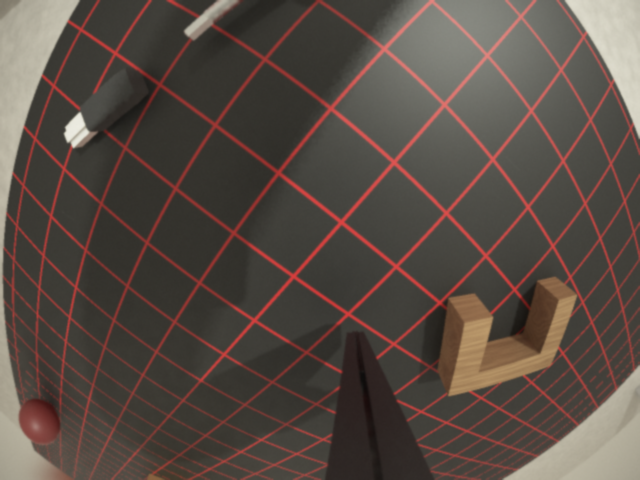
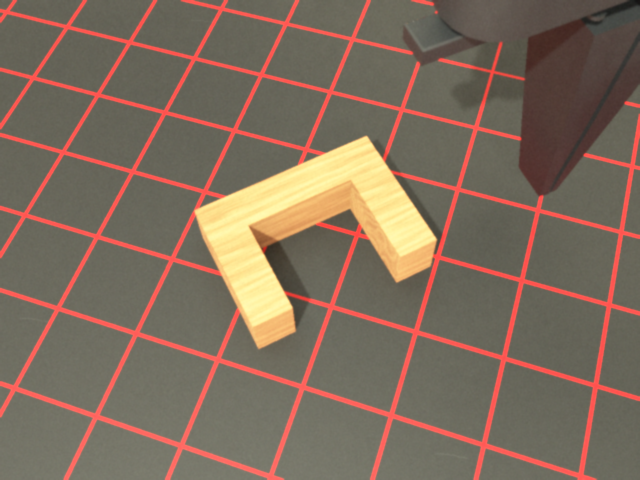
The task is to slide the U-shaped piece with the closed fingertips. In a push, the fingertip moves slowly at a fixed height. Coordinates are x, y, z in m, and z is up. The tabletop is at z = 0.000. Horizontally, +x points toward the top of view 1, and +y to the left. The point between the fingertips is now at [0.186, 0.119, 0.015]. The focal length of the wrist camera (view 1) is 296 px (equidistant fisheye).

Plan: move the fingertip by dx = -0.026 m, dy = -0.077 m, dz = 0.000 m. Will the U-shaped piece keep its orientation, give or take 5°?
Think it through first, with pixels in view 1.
The push goes from [354, 342] to [488, 367].
In view 1, it goes mostly right.
The center of mass is at [505, 344]. Projected to the push's height, it's at [509, 349].
The push's line passes below the center of mass.
Pushing right, below the center of mass, turns it counterclockwise.
Answer: No
